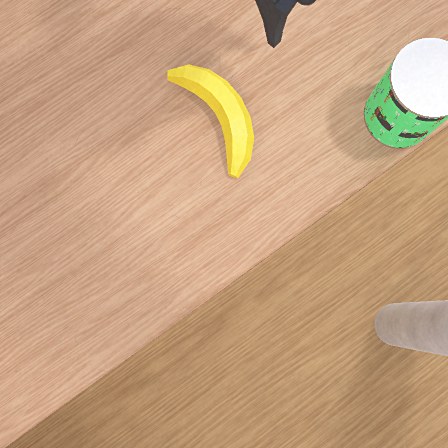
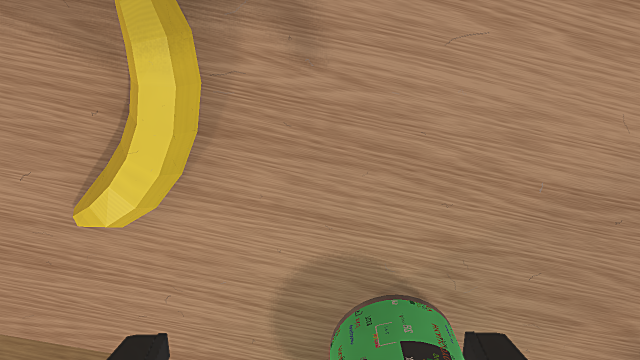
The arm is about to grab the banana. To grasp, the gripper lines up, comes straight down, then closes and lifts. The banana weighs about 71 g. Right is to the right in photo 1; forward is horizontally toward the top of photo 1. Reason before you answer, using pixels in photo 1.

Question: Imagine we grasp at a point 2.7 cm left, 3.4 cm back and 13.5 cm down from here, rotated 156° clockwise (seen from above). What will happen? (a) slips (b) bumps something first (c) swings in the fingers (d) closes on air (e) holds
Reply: Open fingertips: (253, 132) and (272, 70)
Their height above the table: 1.3 cm
Way in: a finger hits the banana at (248, 135).
Answer: b
